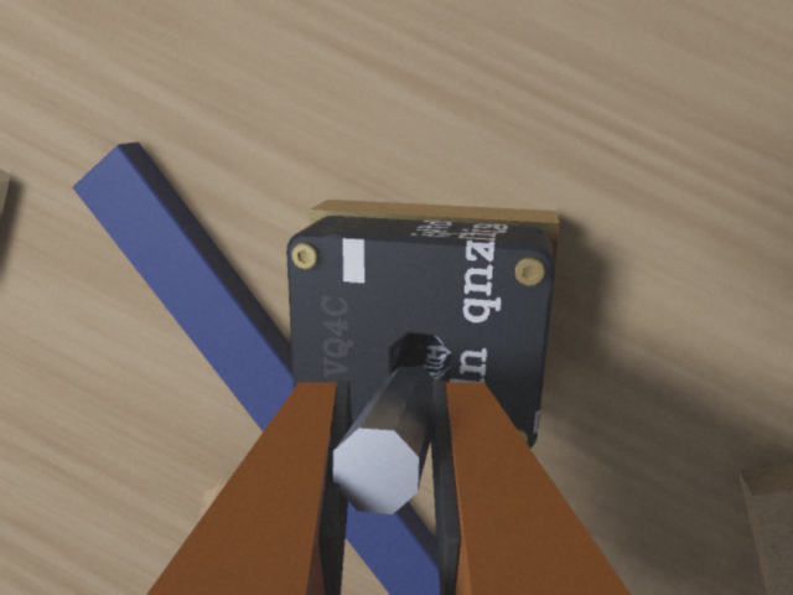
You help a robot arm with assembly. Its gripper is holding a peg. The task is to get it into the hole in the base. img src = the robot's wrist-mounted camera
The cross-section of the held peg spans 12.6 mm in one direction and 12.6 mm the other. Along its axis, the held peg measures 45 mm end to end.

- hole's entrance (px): (420, 363)
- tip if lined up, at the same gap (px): (411, 386)
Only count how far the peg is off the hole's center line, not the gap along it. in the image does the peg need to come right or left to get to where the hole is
left
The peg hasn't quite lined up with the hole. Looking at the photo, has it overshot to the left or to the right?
It has overshot to the right.
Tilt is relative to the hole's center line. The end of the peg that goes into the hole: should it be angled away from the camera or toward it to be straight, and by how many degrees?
Toward the camera, 14°
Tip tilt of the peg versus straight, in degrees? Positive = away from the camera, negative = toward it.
+14°
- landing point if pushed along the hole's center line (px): (420, 370)
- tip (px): (411, 394)
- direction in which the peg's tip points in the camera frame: [0.14, -0.08, 0.99]
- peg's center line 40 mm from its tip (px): (381, 459)
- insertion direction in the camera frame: [0.21, -0.32, 0.92]
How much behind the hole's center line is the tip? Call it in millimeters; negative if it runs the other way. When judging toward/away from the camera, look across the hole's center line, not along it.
+1.9
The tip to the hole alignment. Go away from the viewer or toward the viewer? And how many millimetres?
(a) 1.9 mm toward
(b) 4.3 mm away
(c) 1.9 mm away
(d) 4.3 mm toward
a
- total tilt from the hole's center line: 14°
